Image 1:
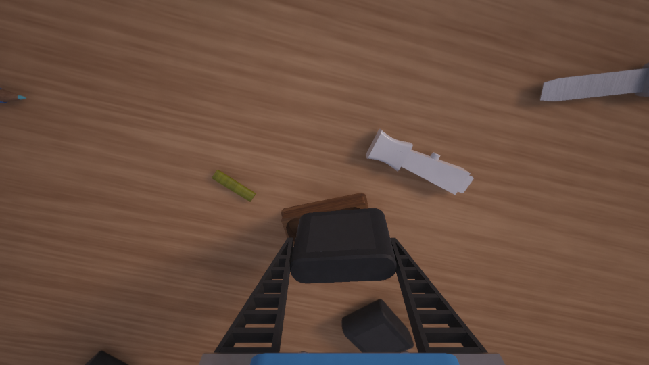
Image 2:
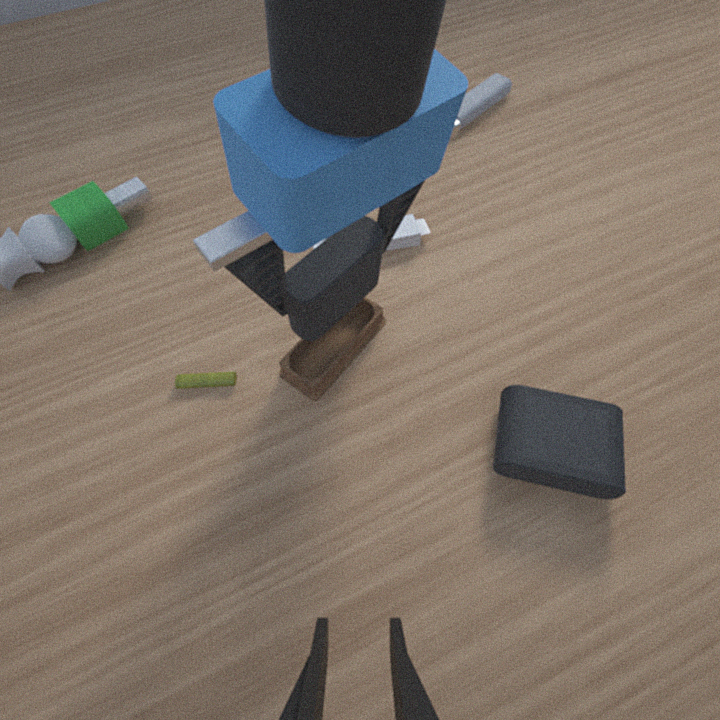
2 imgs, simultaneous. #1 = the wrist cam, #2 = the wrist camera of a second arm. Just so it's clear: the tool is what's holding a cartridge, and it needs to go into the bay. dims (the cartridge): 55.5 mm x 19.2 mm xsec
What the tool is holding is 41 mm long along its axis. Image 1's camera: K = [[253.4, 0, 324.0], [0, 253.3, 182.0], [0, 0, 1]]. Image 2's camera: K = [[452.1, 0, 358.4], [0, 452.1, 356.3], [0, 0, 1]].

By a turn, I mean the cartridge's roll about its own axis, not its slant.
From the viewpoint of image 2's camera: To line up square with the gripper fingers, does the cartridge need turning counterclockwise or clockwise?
Clockwise
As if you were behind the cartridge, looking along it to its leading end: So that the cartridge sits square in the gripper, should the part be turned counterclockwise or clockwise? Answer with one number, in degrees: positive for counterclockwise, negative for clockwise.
-7
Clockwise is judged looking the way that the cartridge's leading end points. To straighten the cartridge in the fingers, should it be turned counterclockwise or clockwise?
Clockwise
